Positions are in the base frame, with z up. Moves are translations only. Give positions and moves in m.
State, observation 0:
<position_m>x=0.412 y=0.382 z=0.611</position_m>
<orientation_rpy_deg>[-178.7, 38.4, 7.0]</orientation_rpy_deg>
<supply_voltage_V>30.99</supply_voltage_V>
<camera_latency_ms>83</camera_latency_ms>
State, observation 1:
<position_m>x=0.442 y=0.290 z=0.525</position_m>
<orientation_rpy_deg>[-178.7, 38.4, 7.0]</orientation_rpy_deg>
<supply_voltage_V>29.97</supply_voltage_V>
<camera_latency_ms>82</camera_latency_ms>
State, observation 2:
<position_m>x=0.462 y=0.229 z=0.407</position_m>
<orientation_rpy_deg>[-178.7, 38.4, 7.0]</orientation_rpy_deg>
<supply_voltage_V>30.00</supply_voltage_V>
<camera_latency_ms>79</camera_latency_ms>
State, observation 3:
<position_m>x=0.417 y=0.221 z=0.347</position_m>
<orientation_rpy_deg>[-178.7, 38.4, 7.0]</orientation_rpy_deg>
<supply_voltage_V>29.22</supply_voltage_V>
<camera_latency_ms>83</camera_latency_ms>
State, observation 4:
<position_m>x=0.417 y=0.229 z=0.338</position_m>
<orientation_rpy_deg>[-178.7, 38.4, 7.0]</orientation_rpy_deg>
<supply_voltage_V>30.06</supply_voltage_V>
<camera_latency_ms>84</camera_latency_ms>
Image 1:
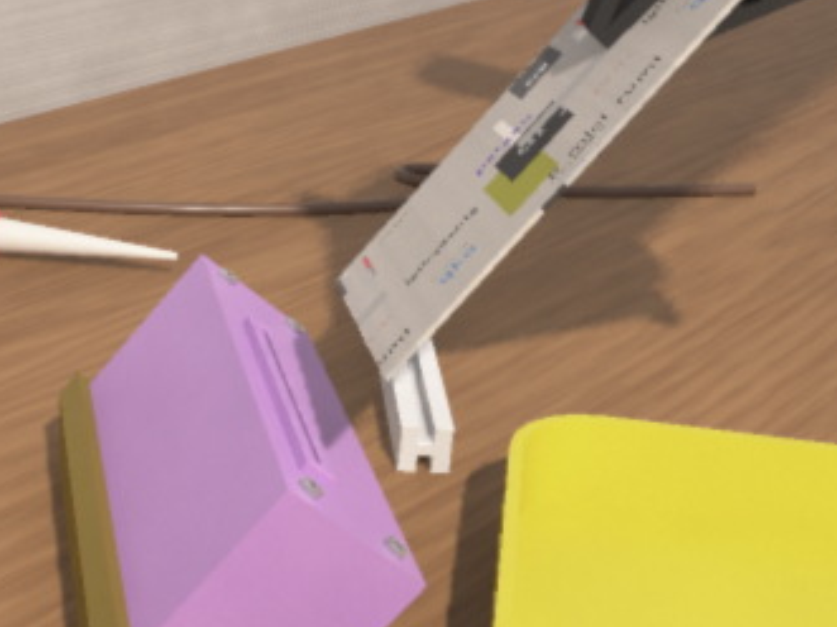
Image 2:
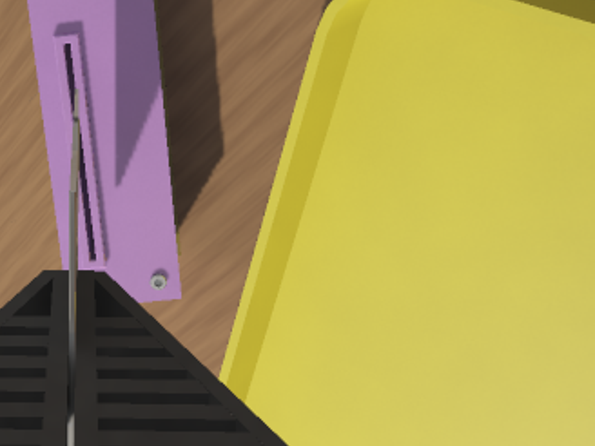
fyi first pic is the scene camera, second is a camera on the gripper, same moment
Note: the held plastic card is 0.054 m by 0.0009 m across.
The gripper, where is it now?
x=0.417 y=0.229 z=0.338

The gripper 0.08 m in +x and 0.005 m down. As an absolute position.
x=0.497 y=0.229 z=0.333

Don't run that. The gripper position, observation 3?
x=0.417 y=0.221 z=0.347
